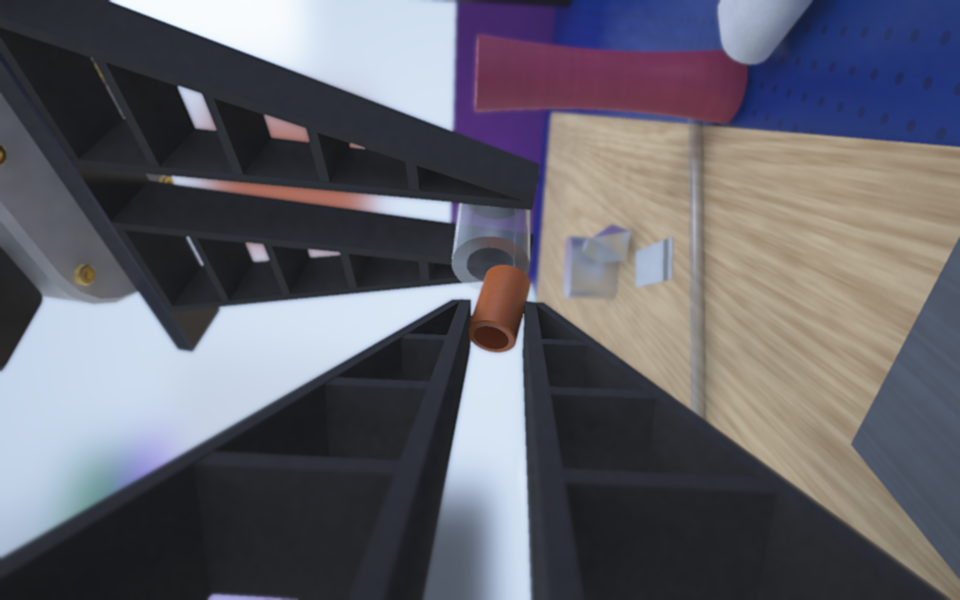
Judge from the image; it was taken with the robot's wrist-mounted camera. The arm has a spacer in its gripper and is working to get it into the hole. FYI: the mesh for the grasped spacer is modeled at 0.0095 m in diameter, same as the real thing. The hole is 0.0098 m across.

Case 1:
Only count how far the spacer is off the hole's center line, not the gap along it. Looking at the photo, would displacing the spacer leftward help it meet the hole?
Yes
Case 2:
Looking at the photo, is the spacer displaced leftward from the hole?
No
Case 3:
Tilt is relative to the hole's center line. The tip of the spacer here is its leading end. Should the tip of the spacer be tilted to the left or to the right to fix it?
The tip should be tilted to the left.
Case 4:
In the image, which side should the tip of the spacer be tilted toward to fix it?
Left
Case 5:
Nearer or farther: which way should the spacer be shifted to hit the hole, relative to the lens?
Nearer
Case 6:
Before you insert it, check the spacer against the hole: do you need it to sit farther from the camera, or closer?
Closer
